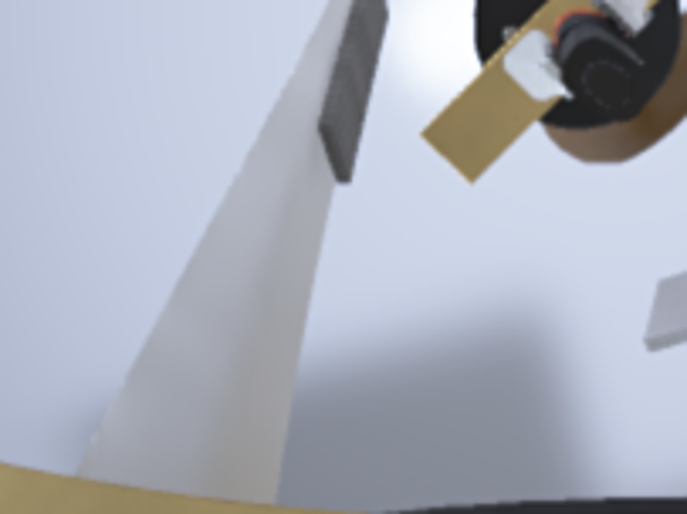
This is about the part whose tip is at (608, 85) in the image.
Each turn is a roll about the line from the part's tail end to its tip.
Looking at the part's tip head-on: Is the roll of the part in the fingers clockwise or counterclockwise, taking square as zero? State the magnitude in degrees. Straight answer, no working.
10° counterclockwise

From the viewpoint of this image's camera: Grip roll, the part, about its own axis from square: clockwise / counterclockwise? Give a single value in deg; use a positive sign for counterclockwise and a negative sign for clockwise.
+10
